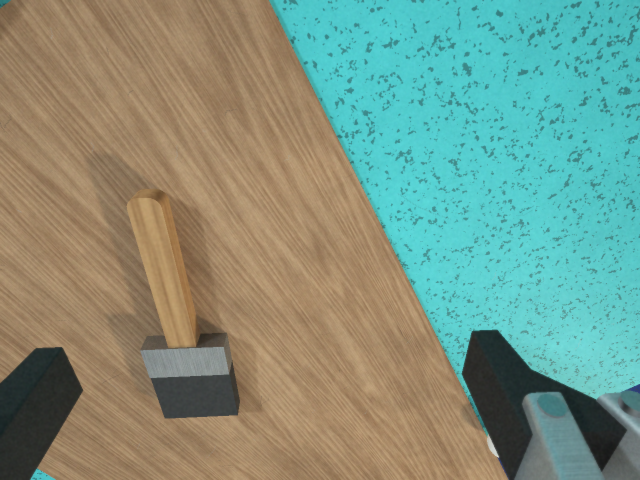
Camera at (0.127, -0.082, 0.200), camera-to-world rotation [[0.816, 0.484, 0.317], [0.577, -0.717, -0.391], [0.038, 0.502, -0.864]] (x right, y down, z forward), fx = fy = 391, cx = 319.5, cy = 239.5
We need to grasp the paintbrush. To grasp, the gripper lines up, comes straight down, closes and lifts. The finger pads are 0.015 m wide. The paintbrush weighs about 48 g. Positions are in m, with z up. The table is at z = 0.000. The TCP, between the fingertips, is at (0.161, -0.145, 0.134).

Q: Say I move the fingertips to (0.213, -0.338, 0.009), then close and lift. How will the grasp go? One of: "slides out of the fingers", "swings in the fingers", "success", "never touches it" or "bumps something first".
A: success

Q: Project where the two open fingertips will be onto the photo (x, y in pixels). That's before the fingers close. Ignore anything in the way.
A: (143, 415) and (267, 409)

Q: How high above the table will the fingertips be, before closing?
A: 0.009 m
